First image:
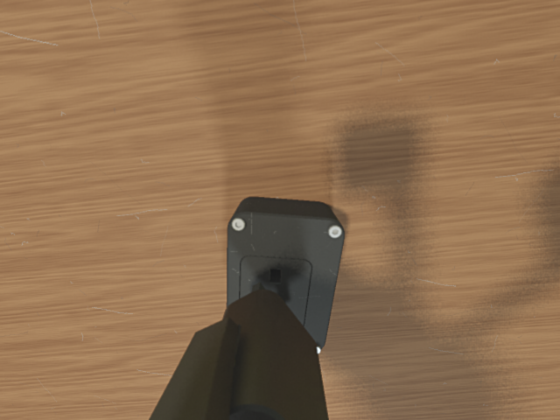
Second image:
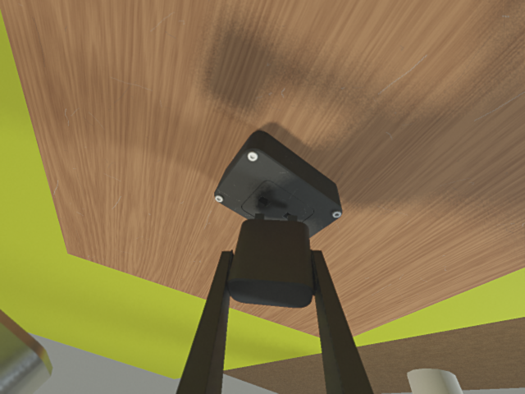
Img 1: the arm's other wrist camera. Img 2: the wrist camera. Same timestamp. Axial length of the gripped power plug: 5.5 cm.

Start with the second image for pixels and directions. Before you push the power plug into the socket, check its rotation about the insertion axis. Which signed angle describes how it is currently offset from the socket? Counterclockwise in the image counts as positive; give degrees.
+37°
